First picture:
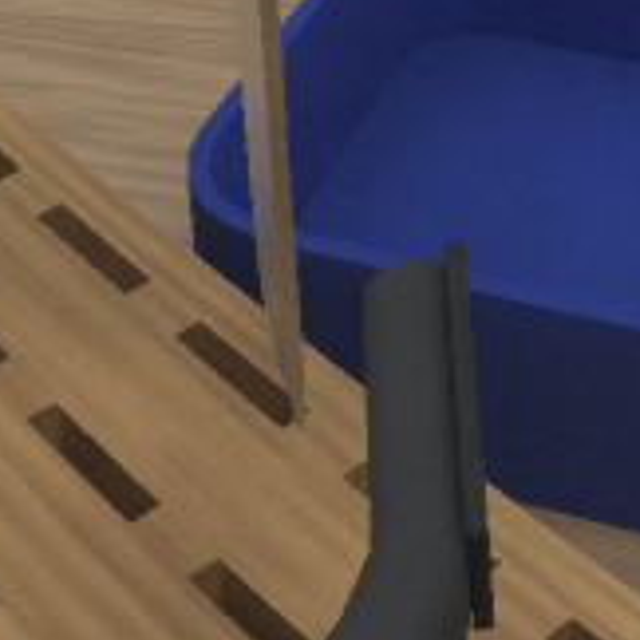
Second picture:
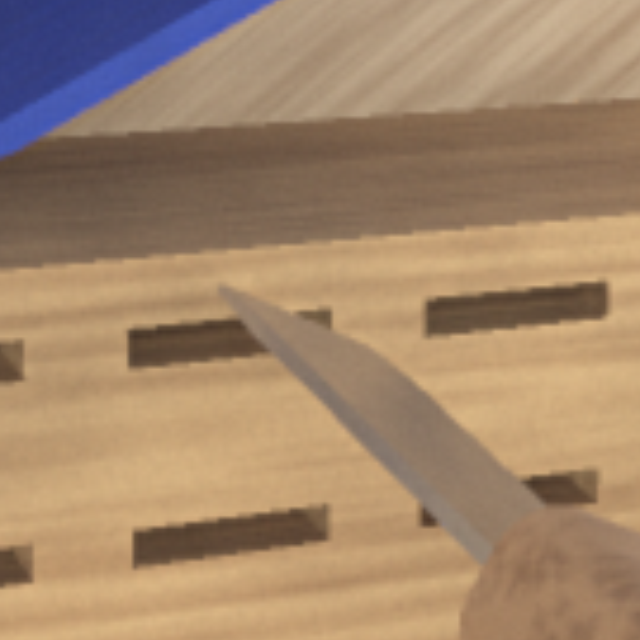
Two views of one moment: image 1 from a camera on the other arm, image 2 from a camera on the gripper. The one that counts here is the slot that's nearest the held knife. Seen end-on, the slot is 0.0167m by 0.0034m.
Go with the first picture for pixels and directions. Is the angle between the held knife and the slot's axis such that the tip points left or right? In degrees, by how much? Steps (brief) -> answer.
Tip at [285, 371]
30 mm back along its center line: [264, 121]
If it were straight, that would be at [268, 107]
The difference has a component of 5.5 px left
At about 12.33 px/mm, that's 5.5 / 12.33 = 0.4 mm
Its rear end leans asin(0.4 / 30) = 1° that way, so its tip points right
Final answer: 1° right

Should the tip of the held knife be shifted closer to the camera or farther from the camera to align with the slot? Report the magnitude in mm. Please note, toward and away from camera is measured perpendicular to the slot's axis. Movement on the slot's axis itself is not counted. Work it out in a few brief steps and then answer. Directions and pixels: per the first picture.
The first picture: tip at [285, 371], slot at [239, 373]
The second picture: tip at [294, 318], slot at [231, 338]
Let g be the gap along the axis, d the offset away from the first picture's camera, and s the offset to the right in the first picture
s ≈ 4.2 mm
In the first picture it looks -0.2 mm out along the axis: 0.72 g + 0.7 d - 0.01 s = -0.2
In the second picture it looks 2.2 mm out along the axis: 0.46 g - 0.86 d - 0.21 s = 2.2
Solving: g = 2.1 mm, d = -2.4 mm
Final answer: 2.4 mm farther

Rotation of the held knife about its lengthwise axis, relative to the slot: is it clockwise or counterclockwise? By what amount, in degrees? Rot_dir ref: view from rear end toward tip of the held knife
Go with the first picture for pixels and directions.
29° clockwise

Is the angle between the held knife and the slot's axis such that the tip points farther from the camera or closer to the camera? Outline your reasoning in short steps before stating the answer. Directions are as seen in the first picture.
If it were straight, the held knife would be seen about 46° from end-on
It's seen about 42° from end-on
Its rear end leans 46 - 42 = 4° closer to the camera, so its tip points farther from the camera
Final answer: farther

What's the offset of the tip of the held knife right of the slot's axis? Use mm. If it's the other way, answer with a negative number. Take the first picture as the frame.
4.2

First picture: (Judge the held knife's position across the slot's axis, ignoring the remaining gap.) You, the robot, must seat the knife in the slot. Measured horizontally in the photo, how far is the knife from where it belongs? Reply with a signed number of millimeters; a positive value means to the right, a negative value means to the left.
+4.2 mm

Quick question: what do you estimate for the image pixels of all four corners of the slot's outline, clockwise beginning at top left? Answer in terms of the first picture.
[172, 336], [200, 320], [310, 411], [282, 429]

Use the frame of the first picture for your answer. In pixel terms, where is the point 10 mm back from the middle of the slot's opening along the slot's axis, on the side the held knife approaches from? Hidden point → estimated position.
[232, 294]

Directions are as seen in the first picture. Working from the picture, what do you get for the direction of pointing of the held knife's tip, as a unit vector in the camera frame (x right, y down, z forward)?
[-0.02, 0.80, 0.60]

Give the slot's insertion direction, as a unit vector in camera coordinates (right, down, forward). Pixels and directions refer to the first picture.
[-0.02, 0.84, 0.55]

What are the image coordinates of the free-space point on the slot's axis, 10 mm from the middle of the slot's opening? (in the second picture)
[273, 382]

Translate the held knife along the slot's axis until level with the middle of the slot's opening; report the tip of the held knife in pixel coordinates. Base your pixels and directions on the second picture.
[285, 309]

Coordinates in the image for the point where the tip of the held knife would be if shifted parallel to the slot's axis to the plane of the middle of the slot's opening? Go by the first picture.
[286, 388]
